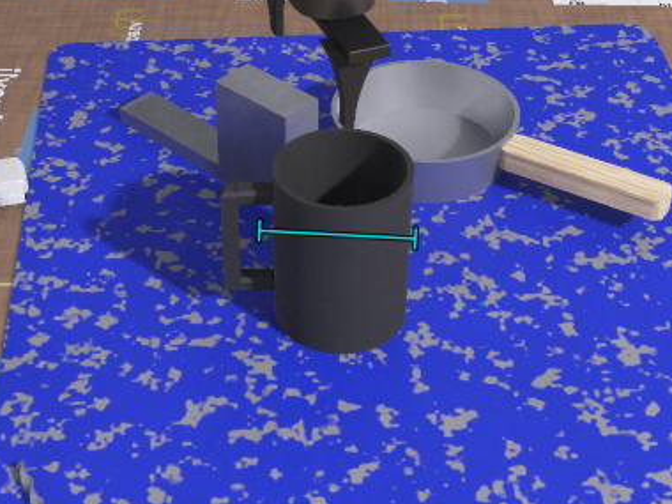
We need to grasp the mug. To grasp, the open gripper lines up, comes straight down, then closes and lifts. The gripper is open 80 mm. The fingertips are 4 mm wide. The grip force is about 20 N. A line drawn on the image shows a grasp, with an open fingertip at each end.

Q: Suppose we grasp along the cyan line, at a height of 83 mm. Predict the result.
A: It slips out as the fingers close.
